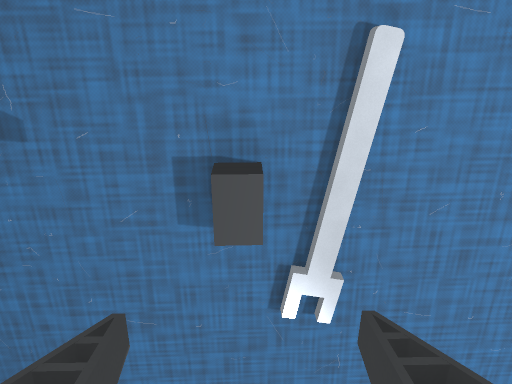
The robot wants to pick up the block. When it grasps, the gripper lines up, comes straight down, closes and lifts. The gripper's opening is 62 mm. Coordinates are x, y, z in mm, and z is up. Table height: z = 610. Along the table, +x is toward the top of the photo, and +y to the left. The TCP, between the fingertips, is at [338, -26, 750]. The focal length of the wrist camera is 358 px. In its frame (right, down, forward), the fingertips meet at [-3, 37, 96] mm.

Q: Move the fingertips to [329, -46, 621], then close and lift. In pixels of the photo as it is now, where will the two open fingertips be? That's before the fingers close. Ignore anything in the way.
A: [226, 190] and [326, 190]

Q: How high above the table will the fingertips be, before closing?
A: 11 mm

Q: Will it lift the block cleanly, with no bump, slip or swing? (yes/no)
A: no
